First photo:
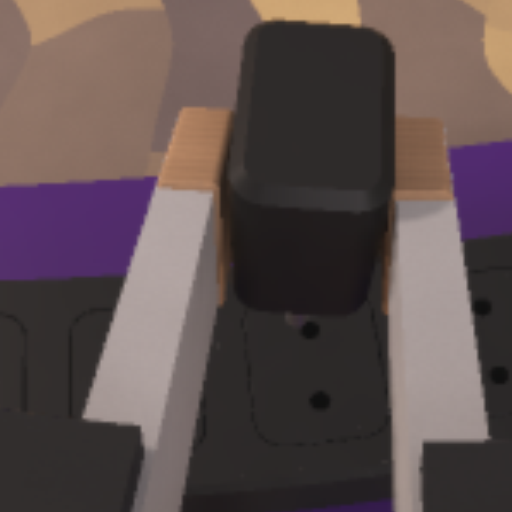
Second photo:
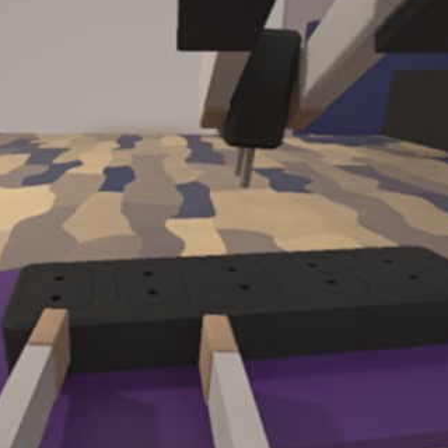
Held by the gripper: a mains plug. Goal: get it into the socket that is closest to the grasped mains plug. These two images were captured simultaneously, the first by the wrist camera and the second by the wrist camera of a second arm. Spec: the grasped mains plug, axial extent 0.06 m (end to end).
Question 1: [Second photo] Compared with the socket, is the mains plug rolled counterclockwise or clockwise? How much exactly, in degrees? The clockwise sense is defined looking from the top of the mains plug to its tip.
clockwise, 10°

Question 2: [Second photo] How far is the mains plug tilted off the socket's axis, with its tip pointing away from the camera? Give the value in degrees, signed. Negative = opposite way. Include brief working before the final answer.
If it were straight, the mains plug would be seen about 77° from end-on
It's seen about 75° from end-on
Its top leans 77 - 75 = 2° toward the camera, so its tip points away from the camera
Answer: 2

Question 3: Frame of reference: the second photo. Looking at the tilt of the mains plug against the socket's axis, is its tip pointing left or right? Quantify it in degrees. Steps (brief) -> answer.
Tip at [240, 180]
50 mm back along its center line: [259, 58]
If it were straight, that would be at [251, 57]
The difference has a component of 8.1 px right
At about 2.58 px/mm, that's 8.1 / 2.58 = 3.1 mm
Its top leans asin(3.1 / 50) = 4° that way, so its tip points left
Answer: left, 4°

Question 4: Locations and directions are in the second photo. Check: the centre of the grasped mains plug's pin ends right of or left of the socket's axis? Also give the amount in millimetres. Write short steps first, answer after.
Tip at [240, 180], socket at [238, 277]
Gap along the axis ≈ 48.7 mm
Pushed straight in, it lands at [232, 278]
Its miss has a component of 6.1 px left
Scale that way ≈ 2.09 px/mm
Offset = 6.1 / 2.09 = 2.9 mm
Answer: left, 2.9 mm
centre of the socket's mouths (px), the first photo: [315, 365]
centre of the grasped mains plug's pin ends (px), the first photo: [299, 273]
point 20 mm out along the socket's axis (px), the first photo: [315, 331]
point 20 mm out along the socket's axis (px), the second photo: [241, 239]
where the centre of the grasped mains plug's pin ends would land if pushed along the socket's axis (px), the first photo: [301, 367]

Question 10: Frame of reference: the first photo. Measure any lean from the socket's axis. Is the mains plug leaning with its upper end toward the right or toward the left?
Its upper end is leaning toward the right.

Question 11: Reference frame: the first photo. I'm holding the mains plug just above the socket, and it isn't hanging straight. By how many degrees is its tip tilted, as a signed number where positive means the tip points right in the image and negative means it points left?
-3°
